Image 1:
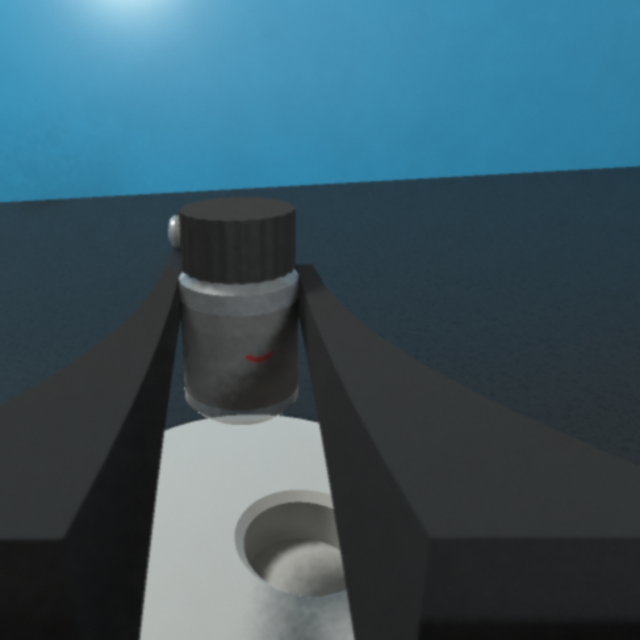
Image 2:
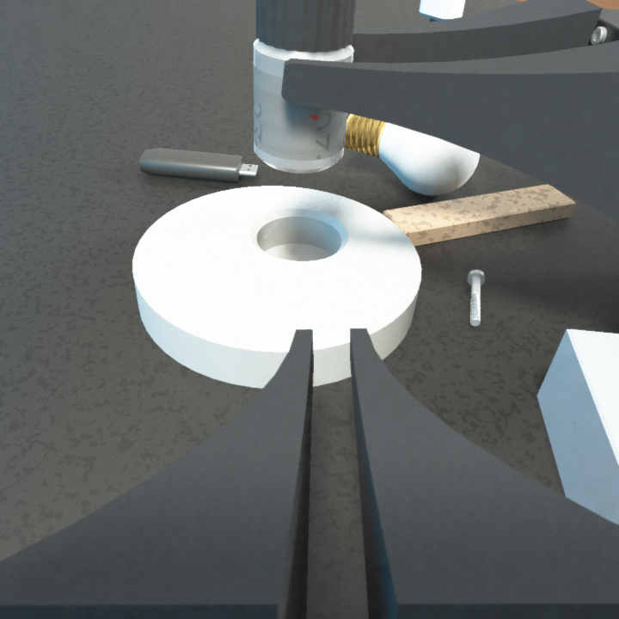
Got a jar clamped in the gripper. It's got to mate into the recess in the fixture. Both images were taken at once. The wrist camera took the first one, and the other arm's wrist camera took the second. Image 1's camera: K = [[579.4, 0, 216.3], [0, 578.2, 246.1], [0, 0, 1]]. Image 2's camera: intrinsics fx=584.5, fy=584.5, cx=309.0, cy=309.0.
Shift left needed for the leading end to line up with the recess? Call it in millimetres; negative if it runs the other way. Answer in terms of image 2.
-1.4

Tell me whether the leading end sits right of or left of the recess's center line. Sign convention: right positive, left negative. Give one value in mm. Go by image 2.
-1.4

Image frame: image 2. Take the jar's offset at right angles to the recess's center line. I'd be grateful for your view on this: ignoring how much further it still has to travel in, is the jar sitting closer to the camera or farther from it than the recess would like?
closer

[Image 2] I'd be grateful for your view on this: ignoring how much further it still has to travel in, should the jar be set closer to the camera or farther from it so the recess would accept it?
farther
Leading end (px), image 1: (241, 399)
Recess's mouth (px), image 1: (305, 537)
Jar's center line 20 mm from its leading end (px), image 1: (239, 312)
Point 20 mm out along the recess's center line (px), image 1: (306, 460)
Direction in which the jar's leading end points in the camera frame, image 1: [0.03, 0.96, 0.26]
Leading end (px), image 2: (298, 156)
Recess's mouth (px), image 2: (299, 233)
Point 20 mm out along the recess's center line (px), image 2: (302, 177)
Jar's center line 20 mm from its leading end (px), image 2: (302, 81)
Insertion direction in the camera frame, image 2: [-0.05, 0.77, 0.63]
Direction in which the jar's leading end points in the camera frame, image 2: [-0.06, 0.77, 0.64]
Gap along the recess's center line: 33.1 mm
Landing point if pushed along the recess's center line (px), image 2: (293, 257)
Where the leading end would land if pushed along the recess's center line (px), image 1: (244, 527)

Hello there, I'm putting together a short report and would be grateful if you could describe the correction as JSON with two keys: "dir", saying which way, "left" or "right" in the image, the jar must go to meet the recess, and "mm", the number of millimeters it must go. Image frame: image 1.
{"dir": "right", "mm": 13.9}
